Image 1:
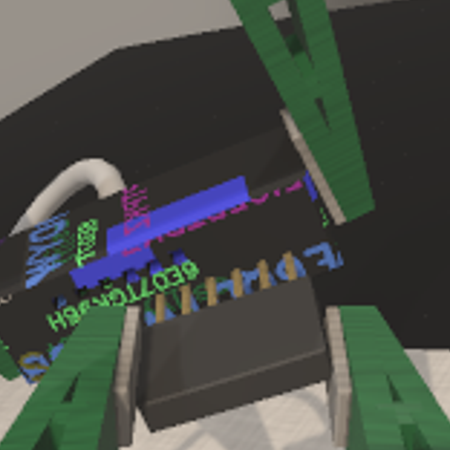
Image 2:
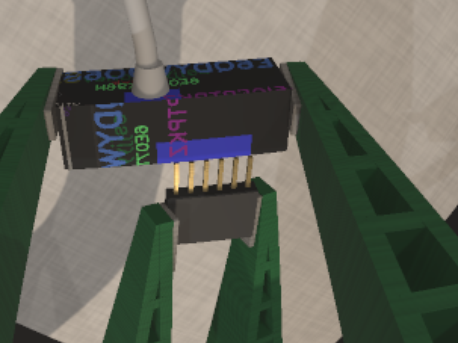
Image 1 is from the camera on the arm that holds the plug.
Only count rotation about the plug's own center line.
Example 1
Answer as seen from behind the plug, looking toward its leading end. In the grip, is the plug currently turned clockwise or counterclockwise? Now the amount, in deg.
Counterclockwise, 18.9°
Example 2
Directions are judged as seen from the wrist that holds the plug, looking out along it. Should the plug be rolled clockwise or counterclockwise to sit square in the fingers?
Clockwise
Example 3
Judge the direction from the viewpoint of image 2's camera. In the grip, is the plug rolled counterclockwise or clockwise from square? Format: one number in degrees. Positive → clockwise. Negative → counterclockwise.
18.9
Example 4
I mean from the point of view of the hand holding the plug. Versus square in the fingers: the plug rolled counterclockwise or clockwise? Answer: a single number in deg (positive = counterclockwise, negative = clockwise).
18.9
